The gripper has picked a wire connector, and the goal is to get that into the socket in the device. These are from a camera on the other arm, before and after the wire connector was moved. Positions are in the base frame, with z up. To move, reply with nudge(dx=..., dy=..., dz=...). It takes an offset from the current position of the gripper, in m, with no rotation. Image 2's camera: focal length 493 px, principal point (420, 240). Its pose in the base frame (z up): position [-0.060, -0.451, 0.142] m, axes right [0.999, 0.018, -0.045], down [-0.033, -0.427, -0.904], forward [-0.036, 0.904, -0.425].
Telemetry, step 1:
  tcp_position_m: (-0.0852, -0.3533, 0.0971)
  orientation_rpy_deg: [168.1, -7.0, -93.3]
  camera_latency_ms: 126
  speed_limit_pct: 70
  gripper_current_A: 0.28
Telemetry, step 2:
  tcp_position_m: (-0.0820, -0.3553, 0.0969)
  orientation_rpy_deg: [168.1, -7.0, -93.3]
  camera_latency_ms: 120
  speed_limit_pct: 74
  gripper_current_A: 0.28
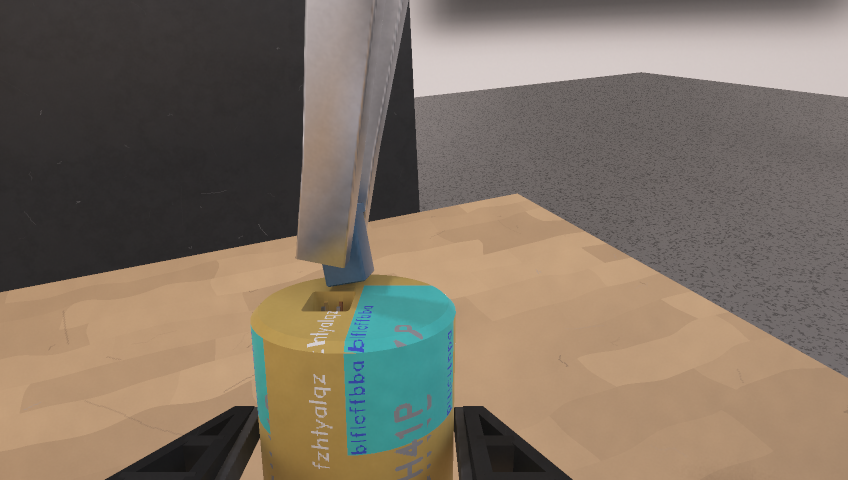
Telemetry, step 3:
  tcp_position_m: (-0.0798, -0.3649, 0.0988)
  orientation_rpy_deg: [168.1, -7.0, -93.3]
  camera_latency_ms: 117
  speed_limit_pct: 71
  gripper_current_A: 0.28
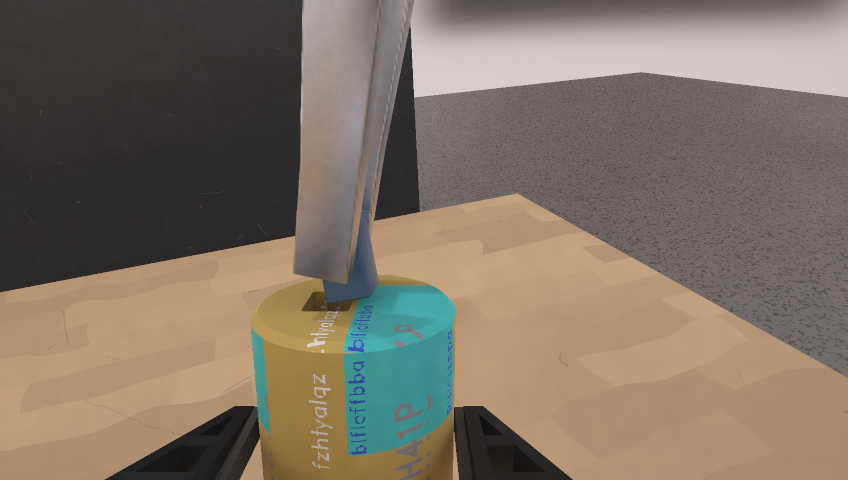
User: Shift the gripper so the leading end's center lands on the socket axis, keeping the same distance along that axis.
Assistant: nudge(dx=-0.0048, dy=-0.0003, dz=0.0003)
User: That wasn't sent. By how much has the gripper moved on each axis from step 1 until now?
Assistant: (0.0054, -0.0116, 0.0017)
